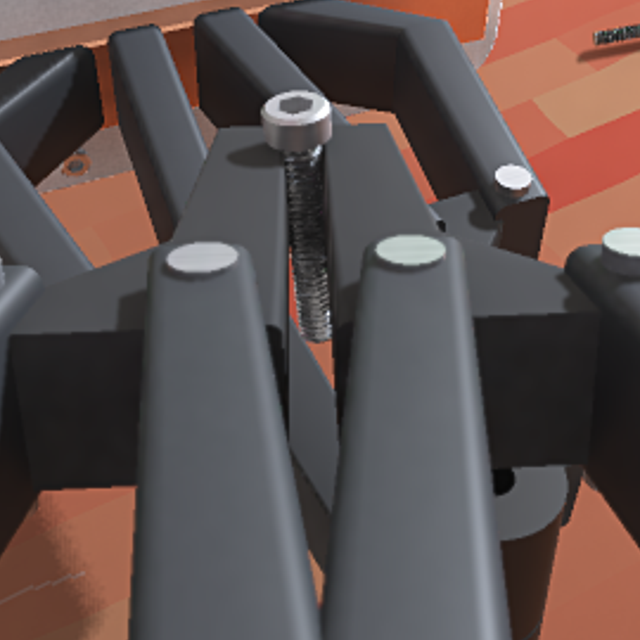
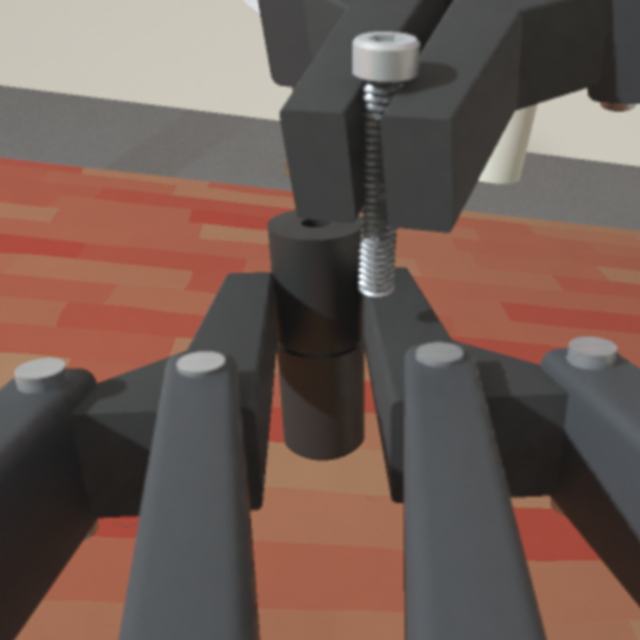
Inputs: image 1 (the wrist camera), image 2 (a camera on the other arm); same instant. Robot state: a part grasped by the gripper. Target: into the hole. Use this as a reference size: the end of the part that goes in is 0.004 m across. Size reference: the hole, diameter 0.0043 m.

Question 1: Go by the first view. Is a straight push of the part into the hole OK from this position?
Not yet. Swing the part's rear end 4° right and 4° to the near side, pivoting on its leading end. Move the part 17.3 mm right and 17.7 mm to the near side. Then push it straight in.
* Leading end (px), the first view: (318,332)
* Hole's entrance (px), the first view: (492,477)
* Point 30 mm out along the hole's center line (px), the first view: (524,214)
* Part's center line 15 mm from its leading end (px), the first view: (305,210)
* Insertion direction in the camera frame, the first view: [-0.01, 0.78, 0.62]
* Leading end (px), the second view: (376,289)
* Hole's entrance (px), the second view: (315,222)
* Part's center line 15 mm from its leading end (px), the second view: (381,159)
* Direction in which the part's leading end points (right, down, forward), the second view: [-0.02, 0.81, 0.59]
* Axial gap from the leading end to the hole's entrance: 0.3 mm
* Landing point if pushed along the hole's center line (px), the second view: (376,291)
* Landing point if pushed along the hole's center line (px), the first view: (318,334)
